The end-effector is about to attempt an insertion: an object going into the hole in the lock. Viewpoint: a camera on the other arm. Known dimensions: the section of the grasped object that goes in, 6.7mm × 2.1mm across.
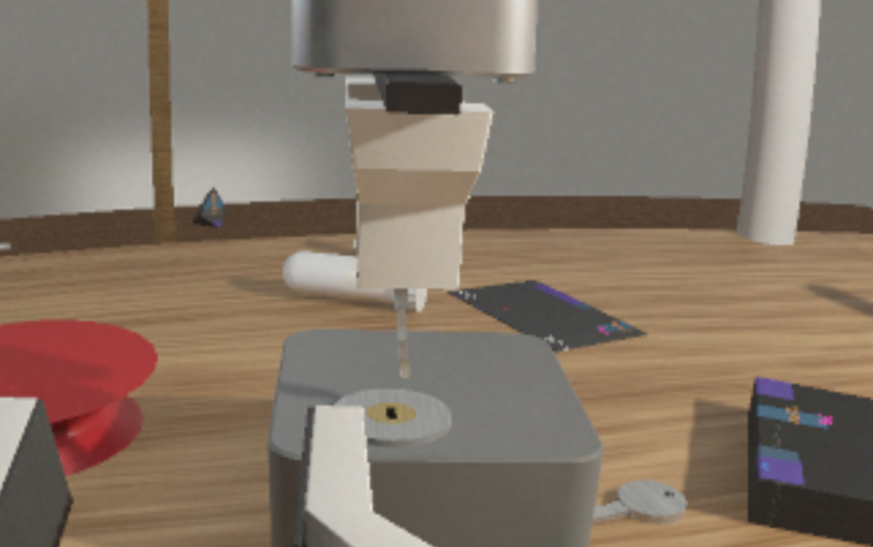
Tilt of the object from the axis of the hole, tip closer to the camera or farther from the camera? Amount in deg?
closer, 1°

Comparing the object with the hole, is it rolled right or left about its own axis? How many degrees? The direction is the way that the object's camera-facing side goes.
Can't tell exactly from this view: probably between 5° left and 43° right. A closer look or another angle would help.

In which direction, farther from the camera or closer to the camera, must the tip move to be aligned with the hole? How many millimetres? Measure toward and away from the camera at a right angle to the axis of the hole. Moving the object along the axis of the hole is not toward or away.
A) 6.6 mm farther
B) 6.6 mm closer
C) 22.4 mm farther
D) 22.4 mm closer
B

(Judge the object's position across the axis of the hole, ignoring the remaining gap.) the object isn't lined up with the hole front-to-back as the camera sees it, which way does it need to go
forward, toward the camera

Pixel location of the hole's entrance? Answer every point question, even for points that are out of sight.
(391, 412)

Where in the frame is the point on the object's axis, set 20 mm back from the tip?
(400, 301)

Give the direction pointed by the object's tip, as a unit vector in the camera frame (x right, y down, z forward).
[0.07, 0.90, 0.42]

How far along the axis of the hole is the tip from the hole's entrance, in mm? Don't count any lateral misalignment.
7.3 mm

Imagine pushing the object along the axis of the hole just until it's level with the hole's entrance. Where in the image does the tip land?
(403, 402)

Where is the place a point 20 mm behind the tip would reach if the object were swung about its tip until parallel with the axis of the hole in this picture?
(407, 301)
